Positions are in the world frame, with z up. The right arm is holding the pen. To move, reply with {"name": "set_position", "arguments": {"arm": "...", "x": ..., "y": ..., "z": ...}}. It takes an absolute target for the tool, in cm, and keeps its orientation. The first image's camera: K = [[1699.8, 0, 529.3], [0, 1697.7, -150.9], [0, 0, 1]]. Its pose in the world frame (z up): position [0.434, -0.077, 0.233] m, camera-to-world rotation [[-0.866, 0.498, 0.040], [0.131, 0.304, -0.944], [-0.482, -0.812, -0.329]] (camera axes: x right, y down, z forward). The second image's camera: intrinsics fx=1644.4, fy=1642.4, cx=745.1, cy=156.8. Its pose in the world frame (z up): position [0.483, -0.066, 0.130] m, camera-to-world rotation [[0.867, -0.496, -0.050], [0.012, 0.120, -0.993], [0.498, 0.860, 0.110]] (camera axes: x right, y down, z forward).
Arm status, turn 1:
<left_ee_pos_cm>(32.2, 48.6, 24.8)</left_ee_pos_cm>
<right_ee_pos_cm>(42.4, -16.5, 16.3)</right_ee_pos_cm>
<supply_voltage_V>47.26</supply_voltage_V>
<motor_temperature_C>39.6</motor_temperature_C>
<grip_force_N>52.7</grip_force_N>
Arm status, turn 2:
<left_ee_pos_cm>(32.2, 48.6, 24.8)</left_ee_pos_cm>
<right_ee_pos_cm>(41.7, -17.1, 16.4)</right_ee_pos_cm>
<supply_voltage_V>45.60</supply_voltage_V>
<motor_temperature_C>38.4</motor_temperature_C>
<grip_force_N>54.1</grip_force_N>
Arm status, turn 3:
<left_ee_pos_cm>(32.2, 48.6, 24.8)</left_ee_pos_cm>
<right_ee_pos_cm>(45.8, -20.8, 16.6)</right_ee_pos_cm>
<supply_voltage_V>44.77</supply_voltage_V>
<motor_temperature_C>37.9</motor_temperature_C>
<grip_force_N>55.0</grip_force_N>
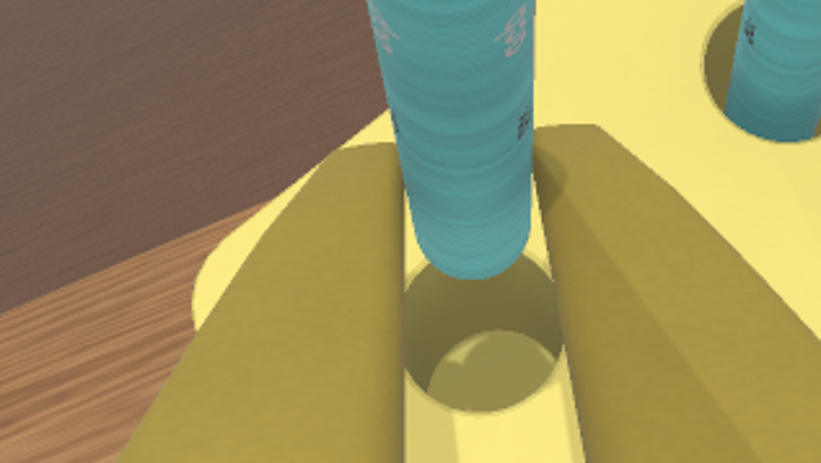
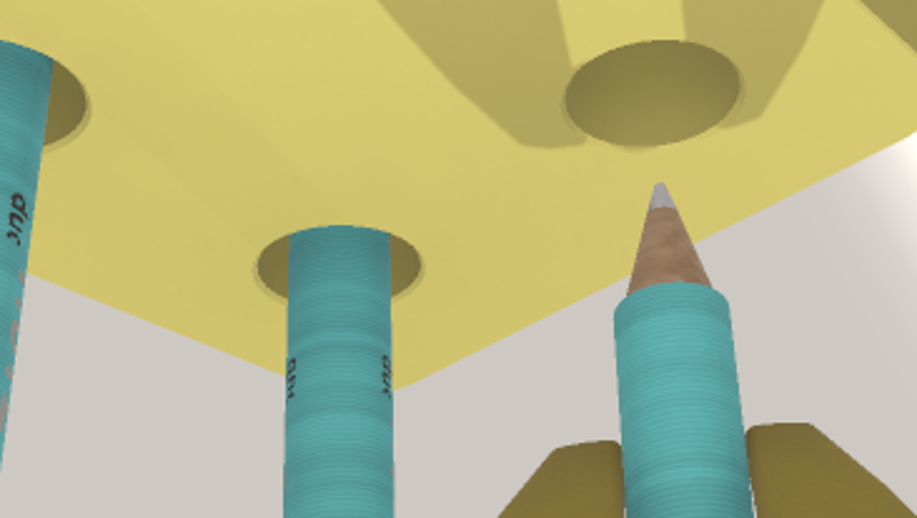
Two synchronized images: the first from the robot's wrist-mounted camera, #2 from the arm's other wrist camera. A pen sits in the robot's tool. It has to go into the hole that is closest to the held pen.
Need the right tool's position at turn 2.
(41.7, -17.1, 16.4)

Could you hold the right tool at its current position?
{"name": "set_position", "arguments": {"arm": "right", "x": 45.8, "y": -20.8, "z": 16.6}}

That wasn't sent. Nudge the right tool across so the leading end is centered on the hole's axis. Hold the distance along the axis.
{"name": "set_position", "arguments": {"arm": "right", "x": 46.0, "y": -20.5, "z": 16.4}}
